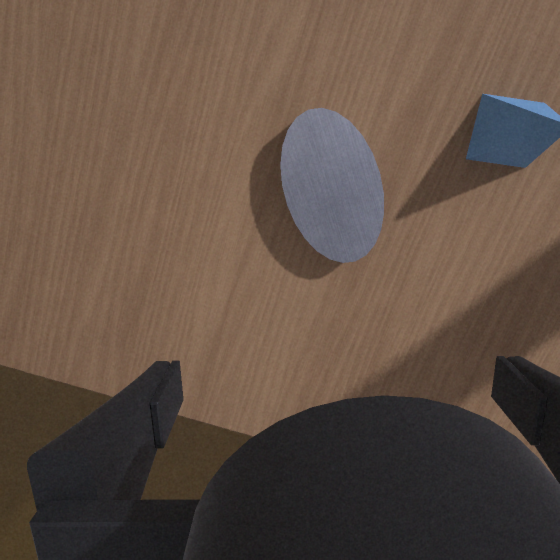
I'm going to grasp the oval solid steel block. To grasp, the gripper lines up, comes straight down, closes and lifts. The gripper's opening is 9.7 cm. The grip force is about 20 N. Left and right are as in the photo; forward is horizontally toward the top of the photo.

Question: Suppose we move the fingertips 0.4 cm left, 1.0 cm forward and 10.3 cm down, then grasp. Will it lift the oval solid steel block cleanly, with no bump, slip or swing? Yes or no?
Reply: No

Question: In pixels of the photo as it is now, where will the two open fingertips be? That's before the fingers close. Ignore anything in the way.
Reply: (218, 264) and (400, 261)

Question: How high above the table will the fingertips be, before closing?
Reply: 1.3 cm

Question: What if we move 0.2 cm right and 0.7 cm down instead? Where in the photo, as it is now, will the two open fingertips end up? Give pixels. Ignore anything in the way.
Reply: (191, 369) and (488, 365)

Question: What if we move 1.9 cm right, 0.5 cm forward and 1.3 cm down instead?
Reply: (244, 346) and (533, 342)
